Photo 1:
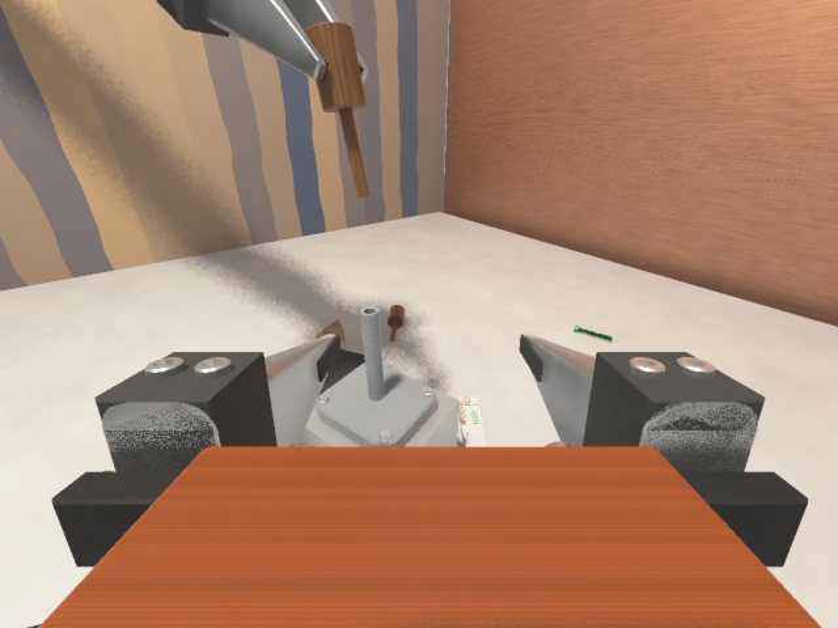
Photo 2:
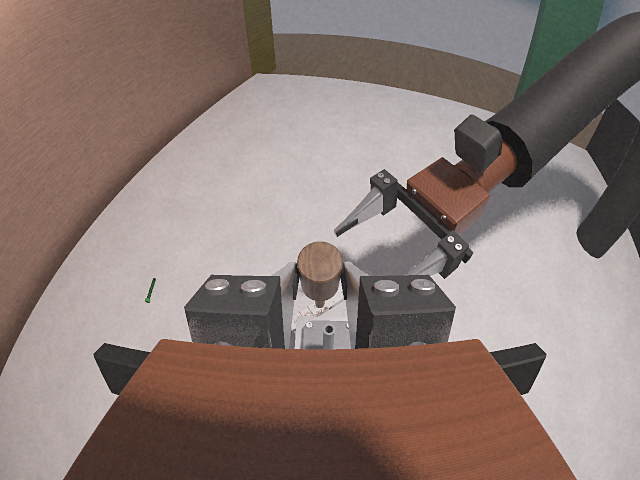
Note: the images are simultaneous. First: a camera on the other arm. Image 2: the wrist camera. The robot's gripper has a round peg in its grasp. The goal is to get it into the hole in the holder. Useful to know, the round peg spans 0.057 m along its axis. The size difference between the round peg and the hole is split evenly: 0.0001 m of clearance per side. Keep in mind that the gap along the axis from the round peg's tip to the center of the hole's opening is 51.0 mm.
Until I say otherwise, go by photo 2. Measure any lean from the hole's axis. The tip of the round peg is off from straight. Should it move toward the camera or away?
toward
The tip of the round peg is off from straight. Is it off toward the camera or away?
away
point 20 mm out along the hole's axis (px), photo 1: (366, 271)
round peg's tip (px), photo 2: (320, 303)
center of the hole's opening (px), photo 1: (369, 310)
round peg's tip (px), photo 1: (363, 196)
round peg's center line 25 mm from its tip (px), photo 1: (349, 131)
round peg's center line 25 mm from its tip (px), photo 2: (320, 289)
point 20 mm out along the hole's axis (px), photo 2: (329, 318)
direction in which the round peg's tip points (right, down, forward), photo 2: [0.00, 0.47, 0.88]
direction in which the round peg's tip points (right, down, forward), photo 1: [0.14, 0.90, 0.40]
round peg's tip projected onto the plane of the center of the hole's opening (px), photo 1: (371, 304)
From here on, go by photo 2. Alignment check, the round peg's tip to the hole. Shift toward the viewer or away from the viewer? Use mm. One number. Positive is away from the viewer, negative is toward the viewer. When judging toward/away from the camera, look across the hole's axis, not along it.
+3.7
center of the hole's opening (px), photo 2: (329, 329)
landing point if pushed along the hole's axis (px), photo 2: (321, 334)
